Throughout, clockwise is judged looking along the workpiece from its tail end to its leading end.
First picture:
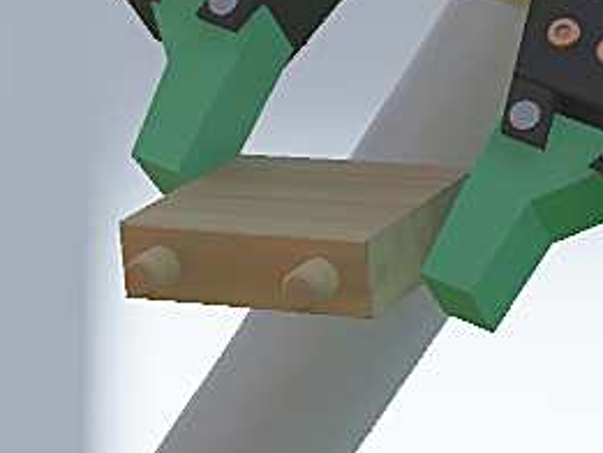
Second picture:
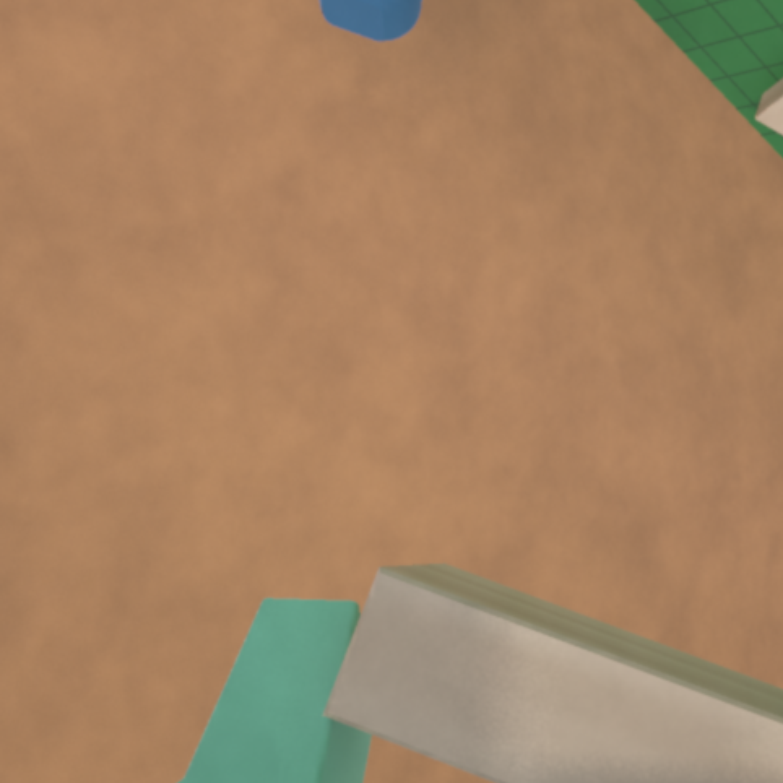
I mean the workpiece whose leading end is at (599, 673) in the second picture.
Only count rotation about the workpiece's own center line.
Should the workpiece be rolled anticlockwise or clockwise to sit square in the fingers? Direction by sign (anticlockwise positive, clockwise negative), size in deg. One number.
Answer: 18
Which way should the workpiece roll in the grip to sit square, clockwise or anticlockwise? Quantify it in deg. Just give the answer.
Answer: Anticlockwise, 18 degrees
